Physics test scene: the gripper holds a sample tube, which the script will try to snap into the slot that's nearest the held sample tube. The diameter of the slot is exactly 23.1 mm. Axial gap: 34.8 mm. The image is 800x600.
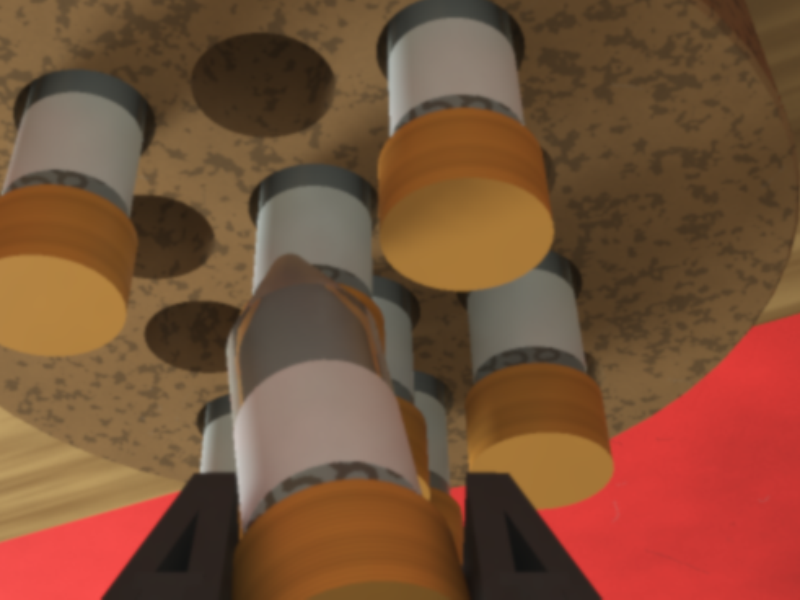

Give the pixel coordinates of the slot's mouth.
[263, 86]
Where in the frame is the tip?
[288, 268]
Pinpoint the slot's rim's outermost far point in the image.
[260, 137]
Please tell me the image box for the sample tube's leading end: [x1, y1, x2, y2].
[271, 253, 306, 283]
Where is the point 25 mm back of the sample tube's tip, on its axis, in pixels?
[310, 388]
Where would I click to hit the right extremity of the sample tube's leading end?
[306, 268]
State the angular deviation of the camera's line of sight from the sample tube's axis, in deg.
35°
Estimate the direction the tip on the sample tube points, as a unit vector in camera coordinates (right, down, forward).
[-0.15, -0.37, 0.92]
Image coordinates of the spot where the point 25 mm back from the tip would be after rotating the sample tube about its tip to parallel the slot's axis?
[281, 432]
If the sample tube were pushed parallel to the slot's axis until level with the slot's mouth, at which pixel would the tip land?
[297, 91]
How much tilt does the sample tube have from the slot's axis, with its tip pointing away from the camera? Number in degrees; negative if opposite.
18
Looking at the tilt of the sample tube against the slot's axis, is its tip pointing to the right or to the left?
Left
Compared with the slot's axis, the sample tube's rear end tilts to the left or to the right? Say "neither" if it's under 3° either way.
Right
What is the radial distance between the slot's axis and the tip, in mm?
5 mm
